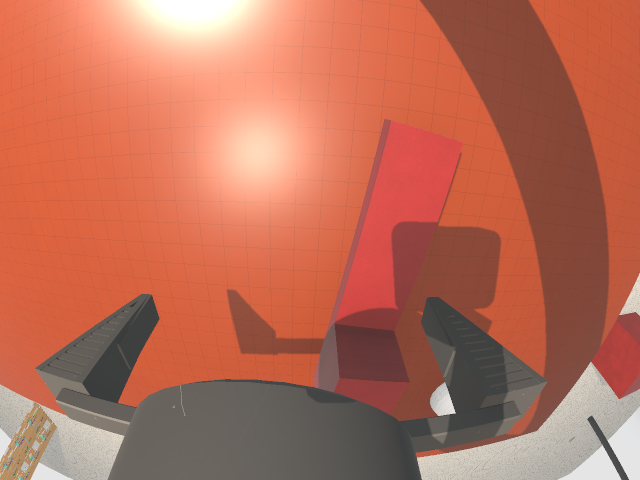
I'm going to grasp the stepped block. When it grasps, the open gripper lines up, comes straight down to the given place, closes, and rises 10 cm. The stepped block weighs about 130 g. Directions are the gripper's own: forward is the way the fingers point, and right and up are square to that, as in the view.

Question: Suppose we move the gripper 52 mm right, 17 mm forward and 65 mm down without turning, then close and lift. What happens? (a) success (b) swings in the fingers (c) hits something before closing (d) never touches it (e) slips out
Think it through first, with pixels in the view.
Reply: Open fingertips: [291, 383] and [471, 371]
Their height above the table: 33 mm
Way in: clear.
The fingers overlap it by 18 mm from their tips.
Width at the pads: 35 mm
Once gripped, the pads press on it head-on.
Weight: about 130 g
Center of mass: [365, 339], 21 mm horizontally from the middle of where it's gripped
The pads can hold that.
Answer: a

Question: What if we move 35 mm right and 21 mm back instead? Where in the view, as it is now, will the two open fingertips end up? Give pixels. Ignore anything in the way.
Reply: [224, 350] and [519, 336]
